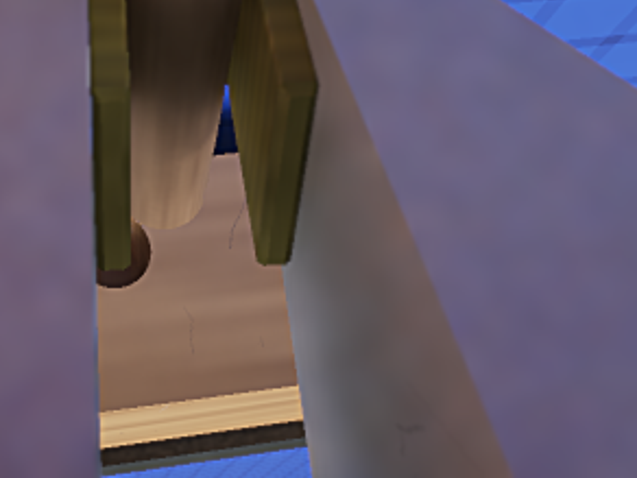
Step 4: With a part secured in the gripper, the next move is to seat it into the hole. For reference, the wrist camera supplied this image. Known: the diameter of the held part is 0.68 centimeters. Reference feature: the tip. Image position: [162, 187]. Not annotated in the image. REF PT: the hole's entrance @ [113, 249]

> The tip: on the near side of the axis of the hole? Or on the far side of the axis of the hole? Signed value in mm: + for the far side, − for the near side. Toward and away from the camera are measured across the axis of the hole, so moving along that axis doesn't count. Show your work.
Tip at [162, 187], hole at [113, 249]
Gap along the axis ≈ 40.2 mm
Pushed straight in, it lands at [110, 327]
Its miss has a component of 73.4 px to the near side
Scale that way ≈ 8.87 px/mm
Offset = 73.4 / 8.87 = 8.3 mm
Answer: -8.3
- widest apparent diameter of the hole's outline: 77 px
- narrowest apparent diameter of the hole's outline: 74 px
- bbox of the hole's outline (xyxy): [75, 212, 151, 288]
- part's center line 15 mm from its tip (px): [171, 99]
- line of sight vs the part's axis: 22°
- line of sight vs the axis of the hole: 20°
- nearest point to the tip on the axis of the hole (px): [162, 88]
